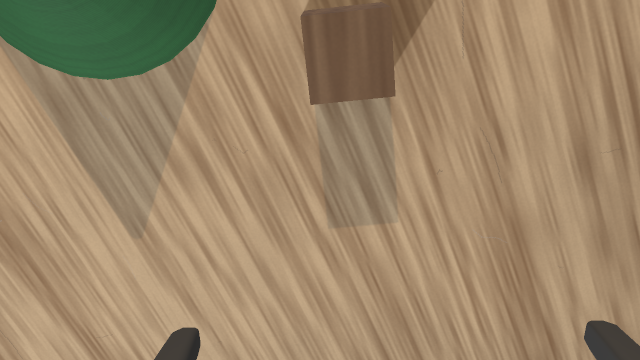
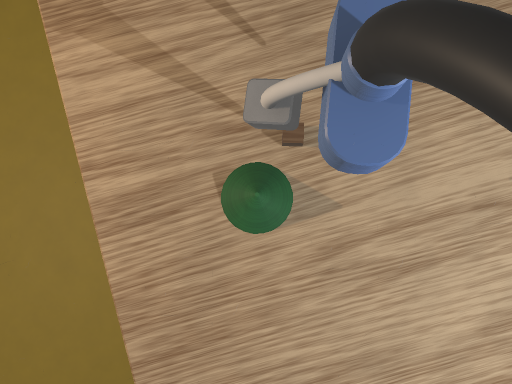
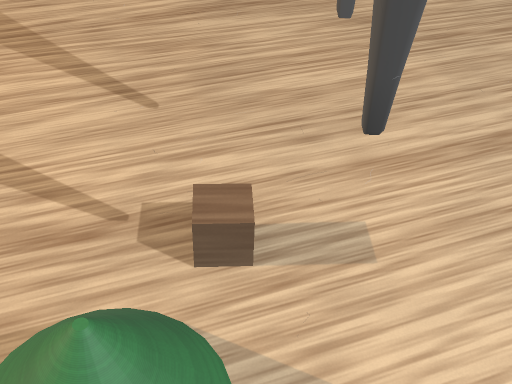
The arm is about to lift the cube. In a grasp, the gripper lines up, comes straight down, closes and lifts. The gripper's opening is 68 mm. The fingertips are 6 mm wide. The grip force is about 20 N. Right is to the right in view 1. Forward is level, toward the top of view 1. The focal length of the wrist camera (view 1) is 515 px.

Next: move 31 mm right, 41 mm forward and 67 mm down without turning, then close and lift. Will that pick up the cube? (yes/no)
no

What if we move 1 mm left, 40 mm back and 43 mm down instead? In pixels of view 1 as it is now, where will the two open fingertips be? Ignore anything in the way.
[244, 352] and [484, 349]

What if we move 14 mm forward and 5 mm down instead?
[199, 254] and [586, 247]

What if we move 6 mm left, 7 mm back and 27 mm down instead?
[204, 284] and [500, 279]
